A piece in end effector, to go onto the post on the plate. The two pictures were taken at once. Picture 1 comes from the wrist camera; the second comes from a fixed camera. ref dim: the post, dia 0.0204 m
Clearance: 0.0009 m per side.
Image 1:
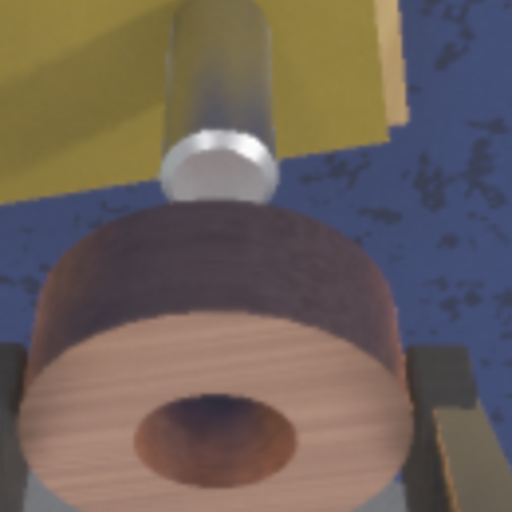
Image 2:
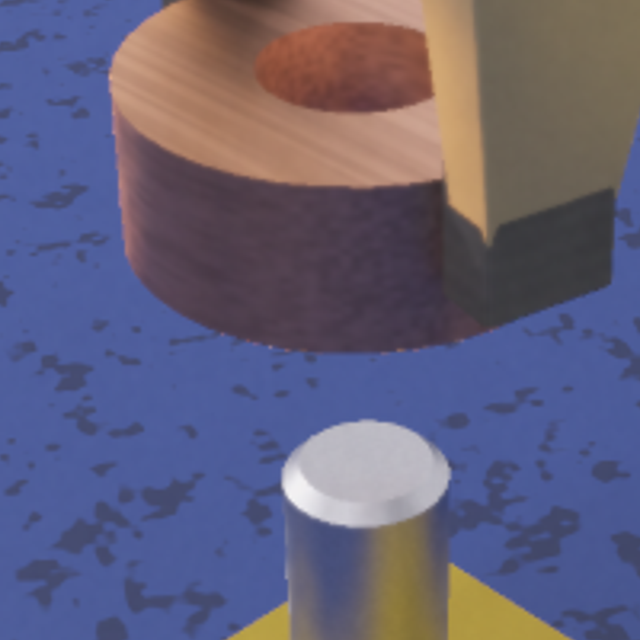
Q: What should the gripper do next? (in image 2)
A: It's lined up and straight, so guide it straight on.
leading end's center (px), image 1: [216, 332]
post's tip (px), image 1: [218, 185]
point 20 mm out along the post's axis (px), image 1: [218, 267]
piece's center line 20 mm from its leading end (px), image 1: [216, 443]
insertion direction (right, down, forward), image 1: [-0.01, -0.74, 0.67]
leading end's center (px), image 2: [359, 224]
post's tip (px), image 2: [365, 460]
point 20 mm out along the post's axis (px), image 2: [362, 324]
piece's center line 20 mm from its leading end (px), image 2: [356, 66]
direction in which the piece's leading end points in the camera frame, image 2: [-0.02, 0.85, 0.53]
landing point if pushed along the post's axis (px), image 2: [365, 462]
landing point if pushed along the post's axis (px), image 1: [217, 184]
